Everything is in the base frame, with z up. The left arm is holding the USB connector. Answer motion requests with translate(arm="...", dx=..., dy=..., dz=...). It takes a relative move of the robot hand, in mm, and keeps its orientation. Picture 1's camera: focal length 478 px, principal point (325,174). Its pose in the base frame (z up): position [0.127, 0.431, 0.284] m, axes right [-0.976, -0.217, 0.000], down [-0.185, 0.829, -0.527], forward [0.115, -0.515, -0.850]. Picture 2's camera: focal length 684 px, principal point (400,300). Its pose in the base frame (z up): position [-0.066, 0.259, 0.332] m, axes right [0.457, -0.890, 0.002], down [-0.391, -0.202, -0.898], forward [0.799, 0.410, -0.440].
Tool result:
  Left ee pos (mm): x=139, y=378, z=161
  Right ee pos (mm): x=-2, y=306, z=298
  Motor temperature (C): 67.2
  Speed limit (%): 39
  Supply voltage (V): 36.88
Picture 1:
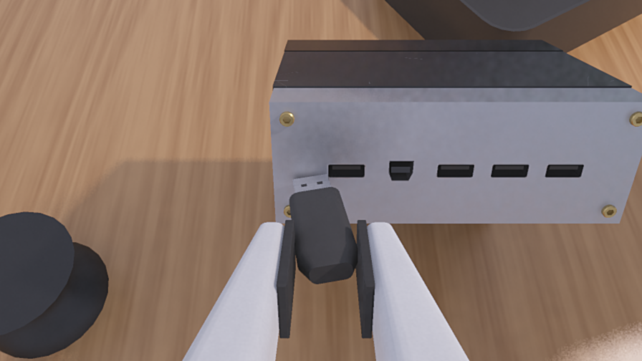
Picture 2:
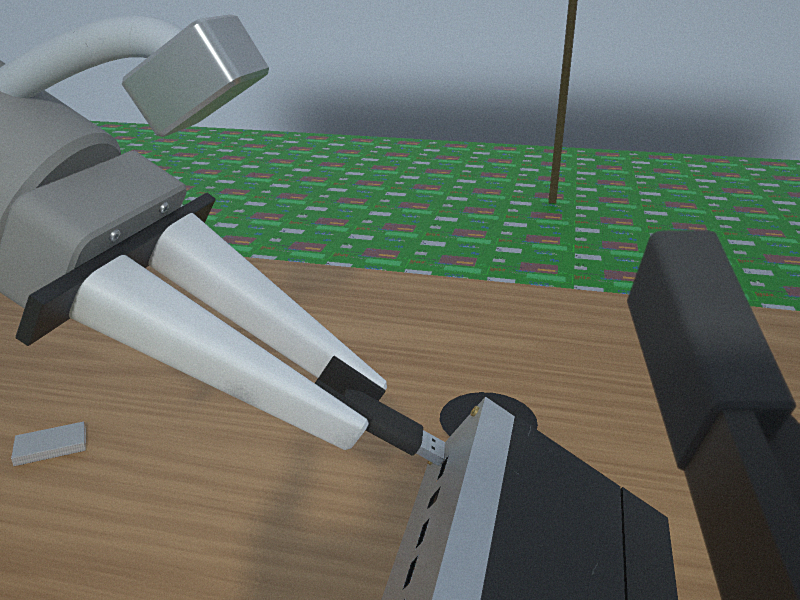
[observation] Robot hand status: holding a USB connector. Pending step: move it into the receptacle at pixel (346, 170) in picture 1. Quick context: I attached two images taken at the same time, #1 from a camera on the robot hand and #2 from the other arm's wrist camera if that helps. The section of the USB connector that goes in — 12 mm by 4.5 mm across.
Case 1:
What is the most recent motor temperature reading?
67.2 C
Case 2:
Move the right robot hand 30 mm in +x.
translate(arm="right", dx=30, dy=0, dz=0)
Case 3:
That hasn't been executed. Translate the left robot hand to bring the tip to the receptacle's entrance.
translate(arm="left", dx=-11, dy=-5, dz=3)
